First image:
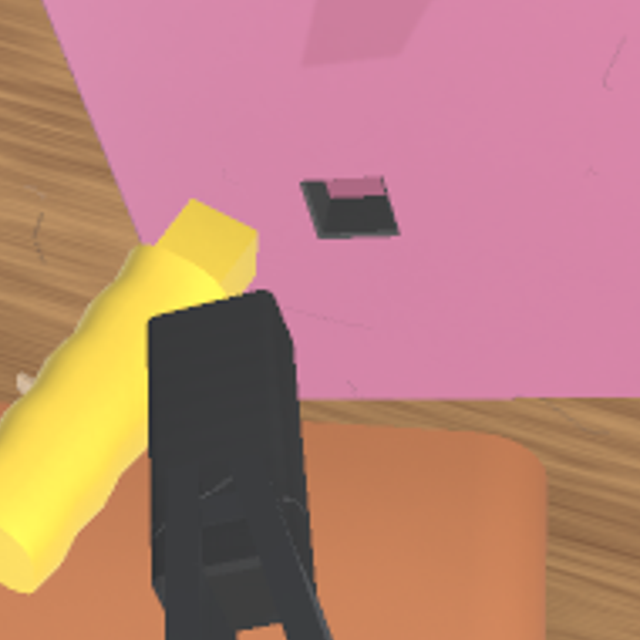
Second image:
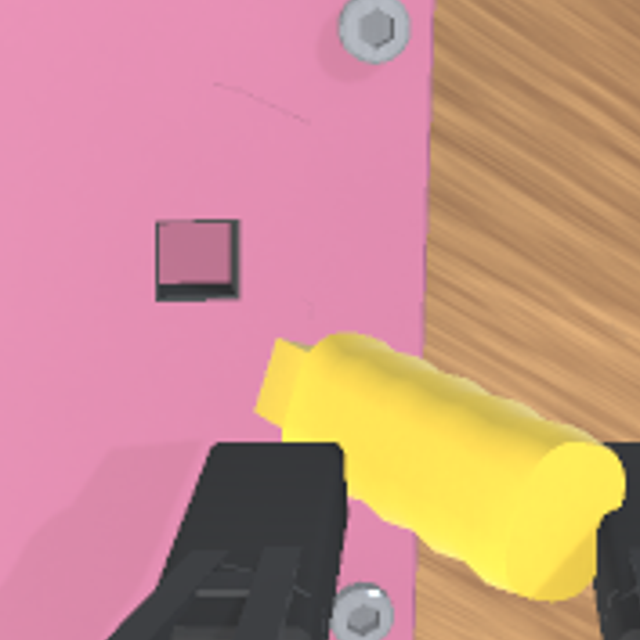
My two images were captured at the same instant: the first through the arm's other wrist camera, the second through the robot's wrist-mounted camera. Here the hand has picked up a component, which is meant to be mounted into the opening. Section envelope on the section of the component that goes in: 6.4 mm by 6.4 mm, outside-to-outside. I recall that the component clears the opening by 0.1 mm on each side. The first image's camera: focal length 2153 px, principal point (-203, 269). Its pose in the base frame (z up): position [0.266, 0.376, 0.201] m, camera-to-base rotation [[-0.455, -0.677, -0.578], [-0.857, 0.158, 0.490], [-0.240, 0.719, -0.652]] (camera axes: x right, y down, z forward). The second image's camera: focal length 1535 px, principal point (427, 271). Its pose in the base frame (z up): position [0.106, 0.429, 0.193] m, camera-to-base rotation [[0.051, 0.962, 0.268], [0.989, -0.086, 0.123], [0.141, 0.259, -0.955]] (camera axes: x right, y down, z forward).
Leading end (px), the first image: (225, 235)
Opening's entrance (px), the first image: (349, 208)
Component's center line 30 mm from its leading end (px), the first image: (20, 503)
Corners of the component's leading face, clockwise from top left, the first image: (192, 196), (260, 230), (257, 273), (191, 240)
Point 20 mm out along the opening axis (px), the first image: (309, 383)
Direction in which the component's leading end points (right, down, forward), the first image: [0.61, -0.70, 0.37]
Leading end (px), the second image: (296, 380)
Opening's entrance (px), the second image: (198, 261)
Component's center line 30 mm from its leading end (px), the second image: (522, 499)
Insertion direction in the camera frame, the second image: [-0.23, -0.26, 0.94]
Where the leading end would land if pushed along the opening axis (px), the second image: (278, 343)
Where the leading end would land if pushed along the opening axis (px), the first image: (249, 149)

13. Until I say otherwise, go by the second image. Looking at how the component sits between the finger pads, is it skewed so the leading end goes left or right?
Left

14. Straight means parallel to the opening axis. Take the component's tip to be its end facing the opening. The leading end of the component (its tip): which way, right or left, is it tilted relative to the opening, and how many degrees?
Left, 20°

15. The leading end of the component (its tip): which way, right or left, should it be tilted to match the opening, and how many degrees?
Right, 20°

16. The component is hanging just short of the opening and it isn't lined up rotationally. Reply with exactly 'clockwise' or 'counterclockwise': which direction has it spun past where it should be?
clockwise

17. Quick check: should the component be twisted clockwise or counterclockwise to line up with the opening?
counterclockwise

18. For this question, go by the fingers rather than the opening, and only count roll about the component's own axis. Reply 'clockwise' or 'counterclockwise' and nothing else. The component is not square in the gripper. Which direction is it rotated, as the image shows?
clockwise

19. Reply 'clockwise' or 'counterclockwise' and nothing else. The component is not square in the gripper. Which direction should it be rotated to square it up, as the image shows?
counterclockwise

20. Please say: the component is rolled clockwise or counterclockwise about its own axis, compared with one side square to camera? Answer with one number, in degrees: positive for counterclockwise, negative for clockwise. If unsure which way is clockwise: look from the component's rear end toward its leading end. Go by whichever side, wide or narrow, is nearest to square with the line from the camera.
13

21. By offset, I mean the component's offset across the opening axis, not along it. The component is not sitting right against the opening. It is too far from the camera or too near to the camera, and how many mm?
Too far from the camera, by 9.8 mm.

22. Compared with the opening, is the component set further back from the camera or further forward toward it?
Further back
